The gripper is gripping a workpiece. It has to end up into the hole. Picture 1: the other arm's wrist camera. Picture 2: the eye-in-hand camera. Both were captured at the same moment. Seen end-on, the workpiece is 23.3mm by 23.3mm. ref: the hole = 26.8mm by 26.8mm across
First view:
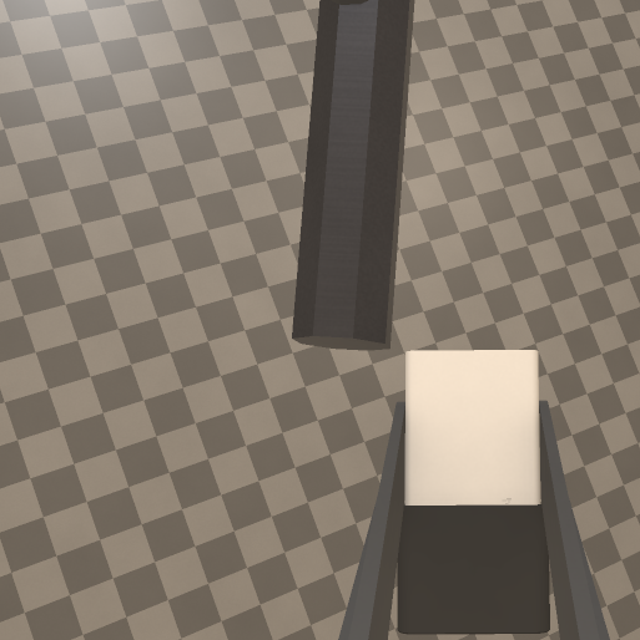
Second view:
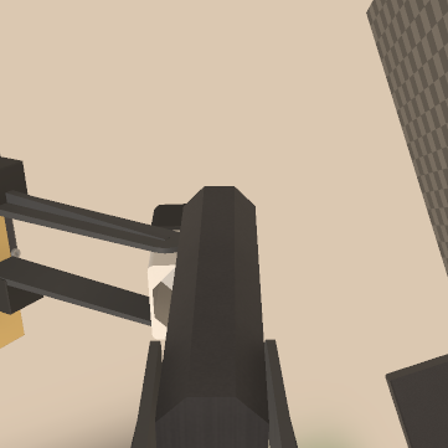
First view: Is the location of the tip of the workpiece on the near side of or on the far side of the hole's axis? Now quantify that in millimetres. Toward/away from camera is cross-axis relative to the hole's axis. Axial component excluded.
13.8 mm to the far side

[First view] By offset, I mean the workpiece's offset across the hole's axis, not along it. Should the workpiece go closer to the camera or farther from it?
Closer

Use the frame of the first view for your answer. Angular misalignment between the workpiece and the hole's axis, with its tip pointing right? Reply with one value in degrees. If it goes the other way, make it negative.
-4

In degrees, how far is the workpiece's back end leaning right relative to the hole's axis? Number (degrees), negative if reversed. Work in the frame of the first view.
+4

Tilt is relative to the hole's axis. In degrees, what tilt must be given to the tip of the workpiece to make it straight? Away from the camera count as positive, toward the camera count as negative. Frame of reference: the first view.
-2°

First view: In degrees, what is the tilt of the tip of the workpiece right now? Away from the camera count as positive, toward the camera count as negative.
+2°
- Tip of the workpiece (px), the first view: [342, 343]
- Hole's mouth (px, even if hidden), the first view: [471, 359]
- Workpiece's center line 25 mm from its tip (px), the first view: [349, 247]
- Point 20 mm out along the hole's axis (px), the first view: [471, 278]
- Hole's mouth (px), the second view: [190, 302]
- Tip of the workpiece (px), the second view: [219, 219]
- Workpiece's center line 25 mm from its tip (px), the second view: [218, 254]
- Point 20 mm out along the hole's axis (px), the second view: [189, 329]
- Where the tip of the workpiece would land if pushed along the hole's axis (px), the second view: [219, 213]
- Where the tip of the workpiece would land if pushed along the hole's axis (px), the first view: [341, 366]
